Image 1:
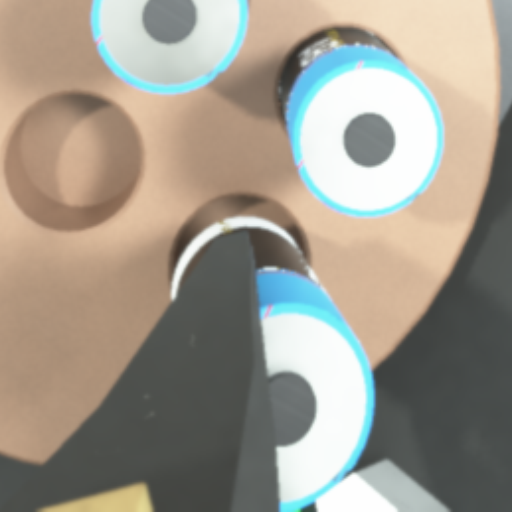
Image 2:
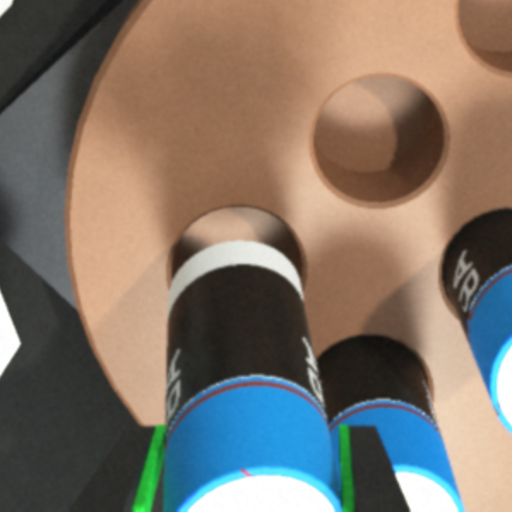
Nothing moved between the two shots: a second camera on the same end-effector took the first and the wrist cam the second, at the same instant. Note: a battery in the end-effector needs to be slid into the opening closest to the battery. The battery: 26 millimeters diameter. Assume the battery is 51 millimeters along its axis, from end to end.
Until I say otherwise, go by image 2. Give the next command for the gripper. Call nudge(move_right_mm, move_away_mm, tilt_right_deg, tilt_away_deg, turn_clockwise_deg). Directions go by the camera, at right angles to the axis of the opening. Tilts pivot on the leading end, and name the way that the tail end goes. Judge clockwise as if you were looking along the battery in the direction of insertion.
nudge(0.3, 0.2, -4, -7, 0)
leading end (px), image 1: (240, 288)
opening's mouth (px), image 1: (240, 266)
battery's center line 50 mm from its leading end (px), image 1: (283, 406)
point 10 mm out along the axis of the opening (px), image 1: (240, 287)
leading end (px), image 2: (234, 297)
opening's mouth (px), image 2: (237, 271)
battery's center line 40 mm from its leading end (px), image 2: (250, 480)
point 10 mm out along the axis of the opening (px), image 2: (236, 299)
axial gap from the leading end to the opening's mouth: 10 mm
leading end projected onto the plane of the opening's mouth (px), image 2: (235, 270)
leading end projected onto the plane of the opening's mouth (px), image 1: (239, 267)
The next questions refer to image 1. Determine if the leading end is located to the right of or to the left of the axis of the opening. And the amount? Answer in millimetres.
0 mm
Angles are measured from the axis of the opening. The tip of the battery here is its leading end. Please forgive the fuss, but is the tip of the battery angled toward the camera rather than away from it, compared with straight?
No
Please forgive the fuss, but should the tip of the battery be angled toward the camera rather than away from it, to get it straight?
Yes
